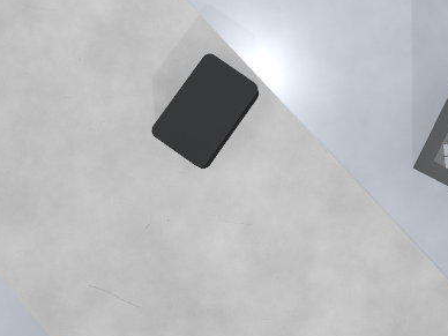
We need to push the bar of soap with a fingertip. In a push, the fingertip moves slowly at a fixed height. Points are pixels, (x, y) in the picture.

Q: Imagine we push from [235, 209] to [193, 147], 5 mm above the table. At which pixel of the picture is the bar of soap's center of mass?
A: [206, 111]

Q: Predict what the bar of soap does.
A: It slides, and turns clockwise by about 20° (seen from above).
